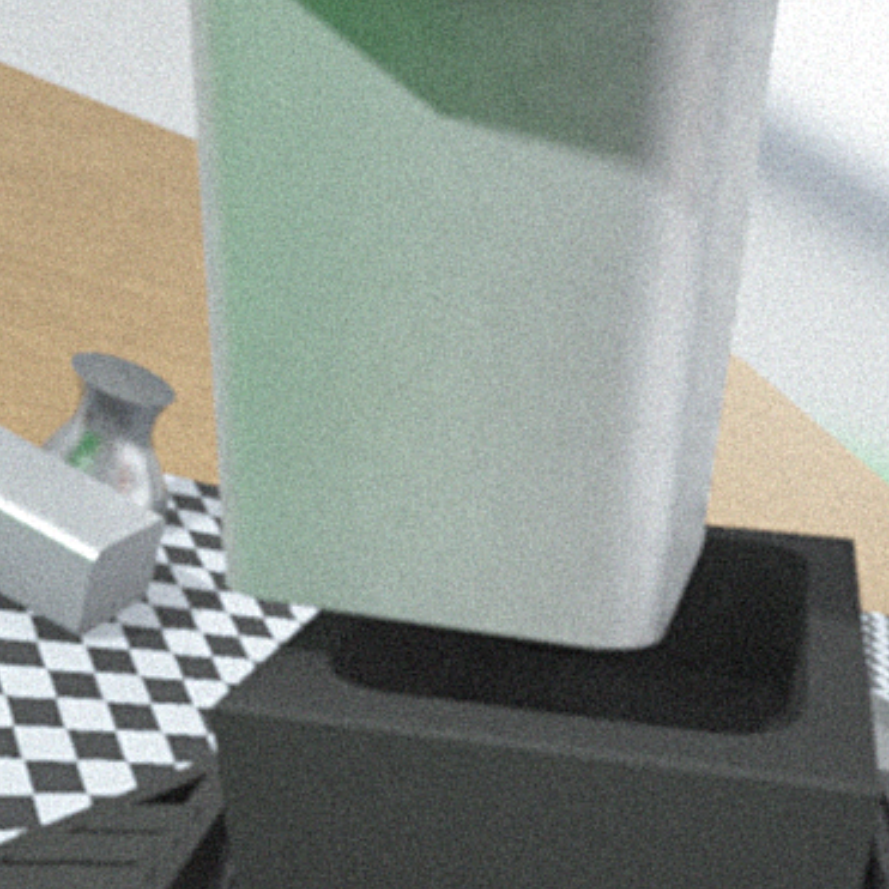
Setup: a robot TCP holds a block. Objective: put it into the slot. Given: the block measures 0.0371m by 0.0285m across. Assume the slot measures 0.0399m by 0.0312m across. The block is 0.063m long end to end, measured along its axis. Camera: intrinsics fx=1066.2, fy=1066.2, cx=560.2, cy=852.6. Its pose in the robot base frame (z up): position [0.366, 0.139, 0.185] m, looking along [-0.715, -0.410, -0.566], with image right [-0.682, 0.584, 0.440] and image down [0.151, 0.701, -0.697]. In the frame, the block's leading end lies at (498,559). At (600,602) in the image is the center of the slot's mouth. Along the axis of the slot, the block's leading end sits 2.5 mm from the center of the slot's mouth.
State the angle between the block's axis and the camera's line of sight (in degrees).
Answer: 77°
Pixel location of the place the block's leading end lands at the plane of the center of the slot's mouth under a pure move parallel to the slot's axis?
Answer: (497,591)
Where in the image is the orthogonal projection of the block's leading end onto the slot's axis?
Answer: (602,570)
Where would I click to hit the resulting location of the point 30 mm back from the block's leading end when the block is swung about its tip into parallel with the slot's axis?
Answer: (501,68)
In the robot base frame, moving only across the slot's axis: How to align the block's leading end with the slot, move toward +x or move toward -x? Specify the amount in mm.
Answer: -x, 4.4 mm
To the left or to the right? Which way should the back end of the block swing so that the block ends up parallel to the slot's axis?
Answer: left
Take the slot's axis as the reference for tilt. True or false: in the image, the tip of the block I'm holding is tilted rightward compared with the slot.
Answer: False
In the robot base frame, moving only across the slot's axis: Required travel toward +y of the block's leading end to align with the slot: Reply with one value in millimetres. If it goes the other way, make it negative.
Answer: 5.8
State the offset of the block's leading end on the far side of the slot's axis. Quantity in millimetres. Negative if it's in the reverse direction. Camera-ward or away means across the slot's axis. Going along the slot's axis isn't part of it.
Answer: 1.5
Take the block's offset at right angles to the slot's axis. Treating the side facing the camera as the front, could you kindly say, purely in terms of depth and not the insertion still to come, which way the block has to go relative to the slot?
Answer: Toward the front
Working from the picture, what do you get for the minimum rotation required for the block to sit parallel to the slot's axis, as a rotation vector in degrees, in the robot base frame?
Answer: [-2, 5, 2]
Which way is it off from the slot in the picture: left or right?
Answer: Left
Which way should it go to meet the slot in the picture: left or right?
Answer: Right
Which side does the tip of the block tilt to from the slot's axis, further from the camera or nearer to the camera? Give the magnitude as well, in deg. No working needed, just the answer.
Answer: nearer, 5°
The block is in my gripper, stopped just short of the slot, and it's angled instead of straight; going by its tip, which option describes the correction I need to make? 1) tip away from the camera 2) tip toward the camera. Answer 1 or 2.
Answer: 1
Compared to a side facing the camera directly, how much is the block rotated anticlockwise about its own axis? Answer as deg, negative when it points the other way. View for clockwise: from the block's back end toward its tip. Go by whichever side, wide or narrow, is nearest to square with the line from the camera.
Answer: -14
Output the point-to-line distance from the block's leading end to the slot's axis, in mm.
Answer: 8.0 mm
